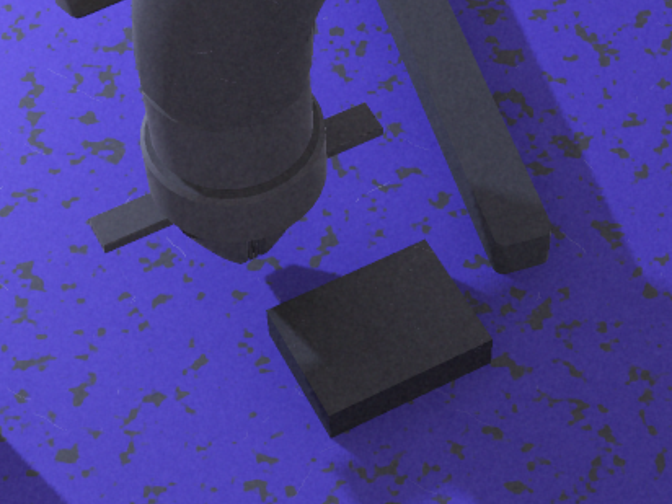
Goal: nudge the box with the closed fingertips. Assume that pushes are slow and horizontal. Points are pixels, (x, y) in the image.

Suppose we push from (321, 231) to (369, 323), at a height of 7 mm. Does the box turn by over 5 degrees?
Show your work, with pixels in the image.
In the image, it goes mostly down.
The center of mass is at (378, 336). Projected to the push's height, it's at (379, 340).
The push's line passes through the center of mass.
Pushing down, through the center of mass, slides it with almost no turn.
Answer: No
